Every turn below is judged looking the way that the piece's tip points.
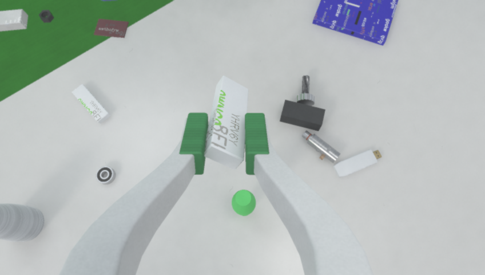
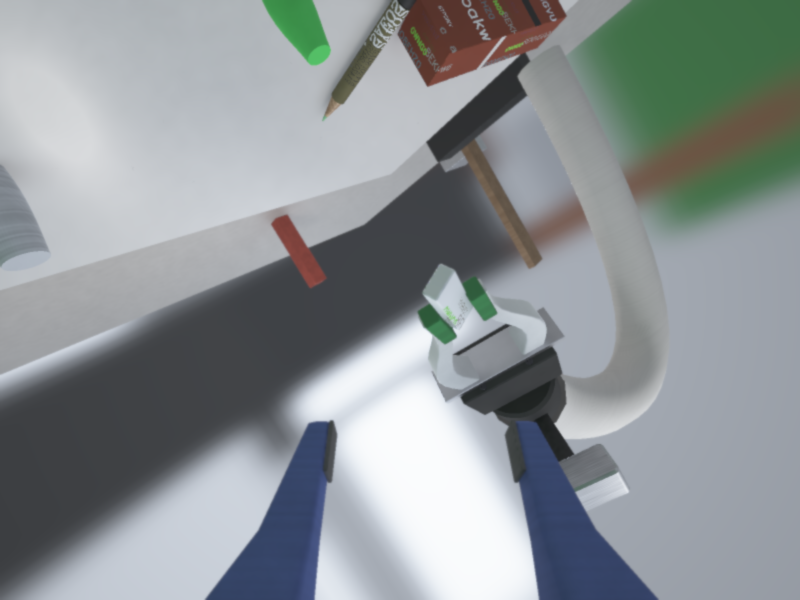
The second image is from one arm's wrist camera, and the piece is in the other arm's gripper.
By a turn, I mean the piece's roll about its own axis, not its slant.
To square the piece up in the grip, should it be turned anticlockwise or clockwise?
Anticlockwise
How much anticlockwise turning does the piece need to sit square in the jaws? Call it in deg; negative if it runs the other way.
31
